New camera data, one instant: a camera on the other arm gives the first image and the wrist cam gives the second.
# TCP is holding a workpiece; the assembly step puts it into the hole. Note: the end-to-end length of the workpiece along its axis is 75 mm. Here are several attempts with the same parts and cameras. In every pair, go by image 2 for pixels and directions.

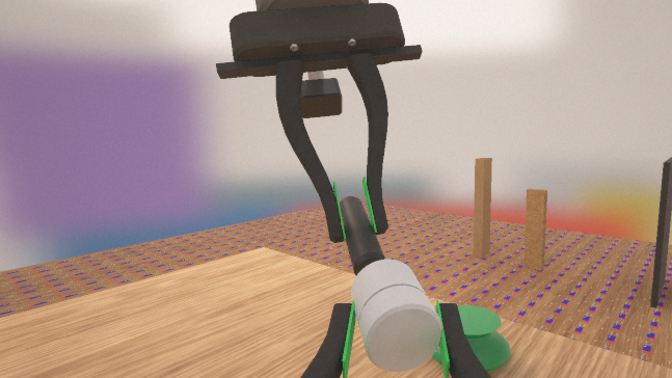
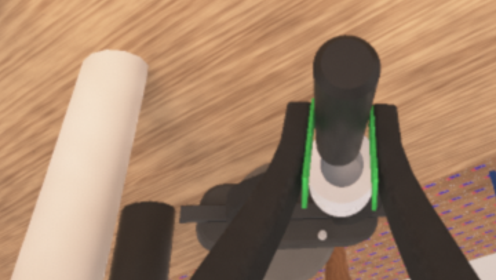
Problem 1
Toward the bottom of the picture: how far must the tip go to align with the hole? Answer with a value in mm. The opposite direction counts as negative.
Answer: 2
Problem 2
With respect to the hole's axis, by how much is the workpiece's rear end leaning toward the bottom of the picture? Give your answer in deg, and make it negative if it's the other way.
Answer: 2

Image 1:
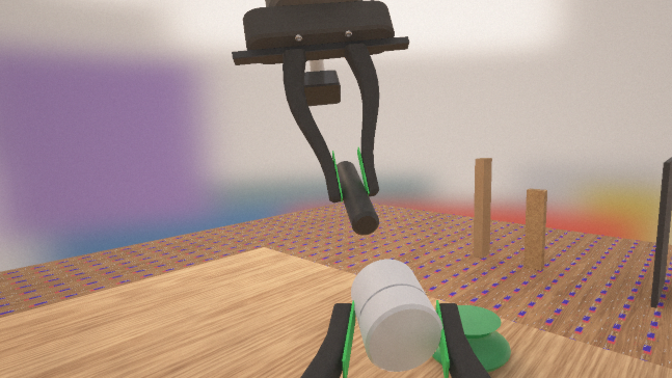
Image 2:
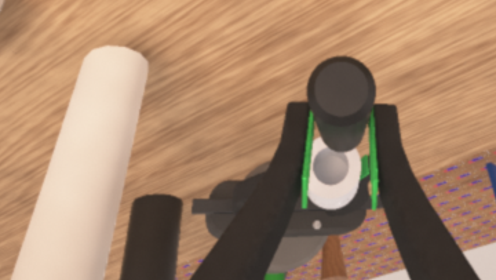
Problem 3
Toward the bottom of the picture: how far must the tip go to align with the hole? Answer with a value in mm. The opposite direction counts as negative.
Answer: -1
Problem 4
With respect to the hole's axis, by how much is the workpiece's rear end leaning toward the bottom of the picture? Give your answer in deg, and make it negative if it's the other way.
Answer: 9
